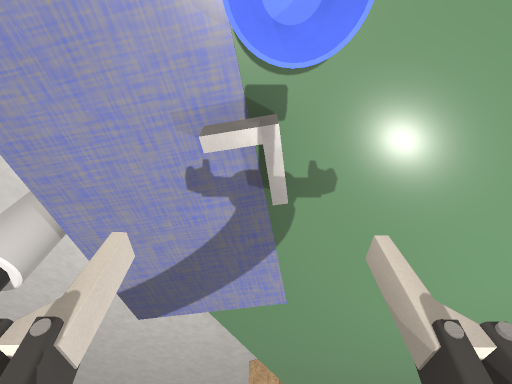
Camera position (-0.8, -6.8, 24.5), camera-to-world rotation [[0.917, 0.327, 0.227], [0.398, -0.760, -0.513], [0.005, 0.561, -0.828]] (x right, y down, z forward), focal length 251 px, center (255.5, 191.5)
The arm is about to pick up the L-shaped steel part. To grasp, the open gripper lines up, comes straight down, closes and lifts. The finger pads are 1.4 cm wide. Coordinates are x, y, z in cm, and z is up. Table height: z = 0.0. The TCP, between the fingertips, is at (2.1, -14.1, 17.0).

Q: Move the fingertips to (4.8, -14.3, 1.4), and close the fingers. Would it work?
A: No.

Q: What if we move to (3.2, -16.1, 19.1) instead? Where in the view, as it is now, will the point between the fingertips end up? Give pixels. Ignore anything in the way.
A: (254, 324)

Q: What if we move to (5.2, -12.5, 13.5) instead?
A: (316, 194)
